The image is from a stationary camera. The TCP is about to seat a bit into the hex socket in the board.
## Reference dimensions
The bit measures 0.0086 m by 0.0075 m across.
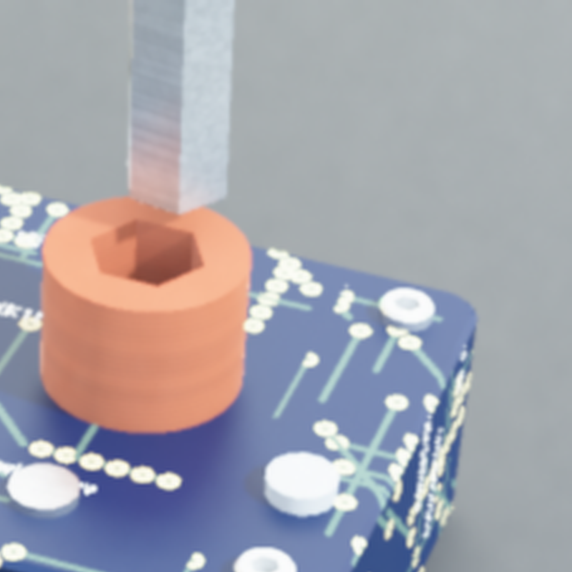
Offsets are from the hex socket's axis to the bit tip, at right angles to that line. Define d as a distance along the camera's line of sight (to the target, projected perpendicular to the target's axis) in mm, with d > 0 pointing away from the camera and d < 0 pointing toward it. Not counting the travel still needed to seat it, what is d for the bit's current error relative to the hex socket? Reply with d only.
5.2

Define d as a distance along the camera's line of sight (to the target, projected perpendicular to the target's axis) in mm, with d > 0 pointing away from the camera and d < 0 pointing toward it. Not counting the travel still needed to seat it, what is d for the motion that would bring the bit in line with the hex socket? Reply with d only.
-5.2

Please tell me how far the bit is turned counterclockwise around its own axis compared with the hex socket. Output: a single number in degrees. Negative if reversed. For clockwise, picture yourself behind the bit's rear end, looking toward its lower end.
-8

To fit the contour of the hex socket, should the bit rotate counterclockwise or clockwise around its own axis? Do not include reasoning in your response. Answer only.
Counterclockwise

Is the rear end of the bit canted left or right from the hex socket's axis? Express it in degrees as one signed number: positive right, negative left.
-1

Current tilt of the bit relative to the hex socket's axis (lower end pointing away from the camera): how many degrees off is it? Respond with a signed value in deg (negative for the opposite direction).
4
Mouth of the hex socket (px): [147, 252]
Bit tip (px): [176, 186]
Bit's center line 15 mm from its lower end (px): [180, 23]
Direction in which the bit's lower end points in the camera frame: [-0.02, 0.71, 0.70]
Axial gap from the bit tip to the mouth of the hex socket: 2.8 mm
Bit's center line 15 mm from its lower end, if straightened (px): [185, 15]
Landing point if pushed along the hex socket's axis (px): [174, 217]
